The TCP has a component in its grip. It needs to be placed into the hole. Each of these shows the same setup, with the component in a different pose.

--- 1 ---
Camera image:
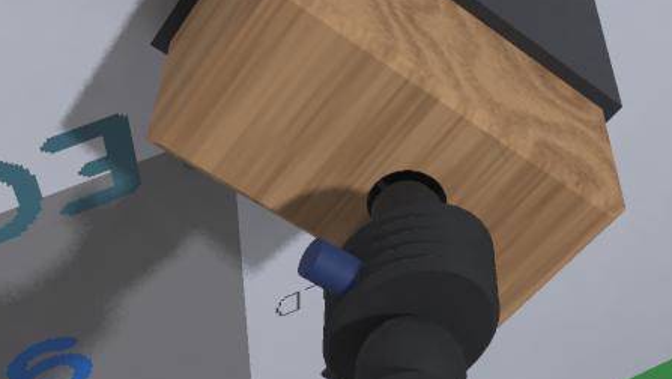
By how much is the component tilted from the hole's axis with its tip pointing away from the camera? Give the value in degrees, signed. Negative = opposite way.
0.0
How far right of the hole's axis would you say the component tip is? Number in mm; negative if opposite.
0.0
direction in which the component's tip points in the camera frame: [-0.01, -0.71, 0.70]
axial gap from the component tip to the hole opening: 0.2 mm

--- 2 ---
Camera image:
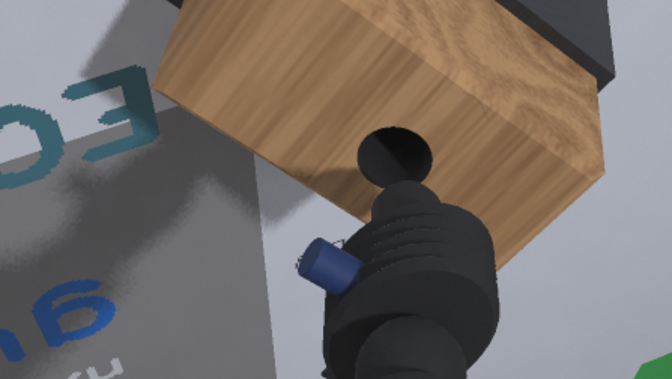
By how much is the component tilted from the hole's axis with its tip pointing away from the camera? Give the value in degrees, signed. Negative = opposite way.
+1.4
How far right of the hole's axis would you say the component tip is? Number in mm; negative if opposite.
+2.2
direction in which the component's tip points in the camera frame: [-0.01, -0.71, 0.70]
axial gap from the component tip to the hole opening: 11.1 mm

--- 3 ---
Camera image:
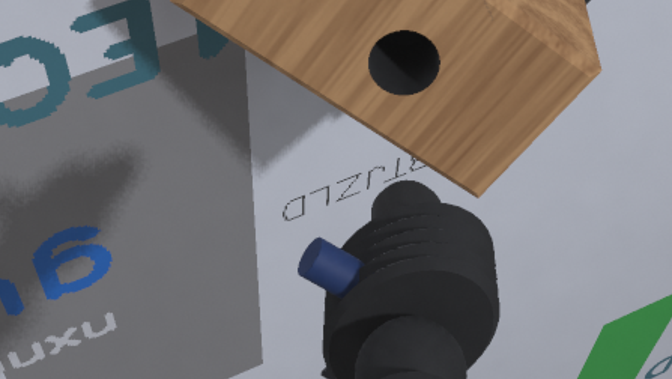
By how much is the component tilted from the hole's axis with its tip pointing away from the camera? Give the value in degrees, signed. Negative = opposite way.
0.0
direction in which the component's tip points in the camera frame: [-0.01, -0.71, 0.70]
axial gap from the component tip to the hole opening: 28.3 mm

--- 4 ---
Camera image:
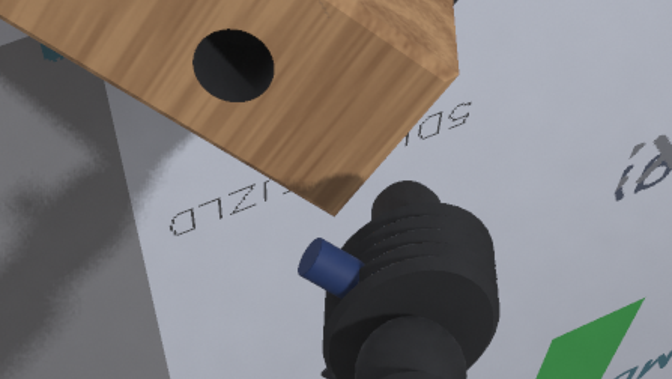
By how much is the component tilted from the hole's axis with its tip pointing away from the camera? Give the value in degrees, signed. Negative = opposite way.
0.0
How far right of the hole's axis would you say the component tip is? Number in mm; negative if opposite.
+23.1
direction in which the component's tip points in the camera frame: [-0.01, -0.71, 0.70]
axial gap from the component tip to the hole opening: 10.5 mm
